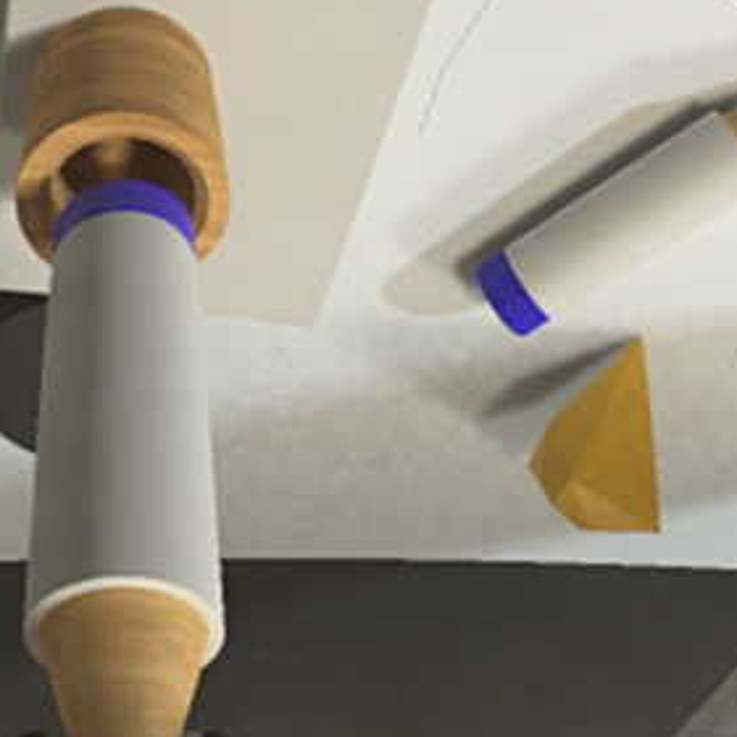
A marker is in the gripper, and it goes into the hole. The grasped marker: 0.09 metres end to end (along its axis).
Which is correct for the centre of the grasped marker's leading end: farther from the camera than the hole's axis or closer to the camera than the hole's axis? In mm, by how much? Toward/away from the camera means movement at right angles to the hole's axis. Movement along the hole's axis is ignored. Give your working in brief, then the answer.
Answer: Leading end at [123, 233], hole at [122, 205]
Gap along the axis ≈ 5.9 mm
Pushed straight in, it lands at [123, 210]
Its miss has a component of 5.2 px farther from the camera
Scale that way ≈ 5.87 px/mm
Offset = 5.2 / 5.87 = 0.9 mm
Final answer: Farther, 0.9 mm

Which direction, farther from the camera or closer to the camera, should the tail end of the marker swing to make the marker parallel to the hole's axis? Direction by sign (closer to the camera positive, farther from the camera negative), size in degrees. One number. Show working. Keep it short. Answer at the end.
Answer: If it were straight, the marker would be seen about 33° from end-on
It's seen about 34° from end-on
Its tail end leans 34 - 33 = 1° farther from the camera, so its leading end points closer to the camera
Final answer: 1

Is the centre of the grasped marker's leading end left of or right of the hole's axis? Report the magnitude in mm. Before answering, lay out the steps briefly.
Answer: Leading end at [123, 233], hole at [122, 205]
Gap along the axis ≈ 5.9 mm
Pushed straight in, it lands at [123, 210]
Its miss has a component of 1.0 px right
Scale that way ≈ 7.2 px/mm
Offset = 1.0 / 7.2 = 0.1 mm
Final answer: Right, 0.1 mm
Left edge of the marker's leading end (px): [62, 233]
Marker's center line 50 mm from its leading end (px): [123, 506]
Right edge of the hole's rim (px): [197, 206]
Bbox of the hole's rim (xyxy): [48, 142, 197, 263]
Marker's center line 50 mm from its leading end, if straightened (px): [123, 504]
